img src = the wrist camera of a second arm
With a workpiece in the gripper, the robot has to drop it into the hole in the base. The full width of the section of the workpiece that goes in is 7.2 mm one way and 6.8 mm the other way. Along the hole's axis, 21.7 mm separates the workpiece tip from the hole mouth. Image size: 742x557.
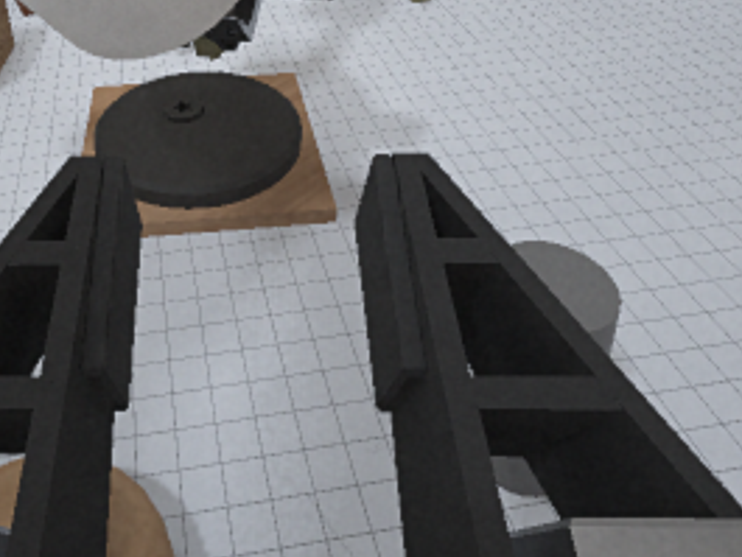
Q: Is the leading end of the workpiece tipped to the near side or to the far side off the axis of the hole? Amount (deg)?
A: Can't tell exactly from this view: probably between 18° to the near side and 25° to the far side. A closer look or another angle would help.
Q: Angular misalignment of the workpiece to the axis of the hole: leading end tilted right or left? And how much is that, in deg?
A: Unclear from this view: probably between 9° left and 28° right. A closer look or another angle would help.
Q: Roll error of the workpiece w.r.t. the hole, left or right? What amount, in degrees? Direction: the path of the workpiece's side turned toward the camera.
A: Unclear from this view: somewhere between 58° left and 7° right. I'd look again from closer, or from another side.
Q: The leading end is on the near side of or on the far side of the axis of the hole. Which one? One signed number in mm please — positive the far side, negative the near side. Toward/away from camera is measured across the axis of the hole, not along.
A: 0.8
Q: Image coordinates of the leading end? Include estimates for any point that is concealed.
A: (214, 55)
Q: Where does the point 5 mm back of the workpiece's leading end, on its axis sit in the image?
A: (211, 46)
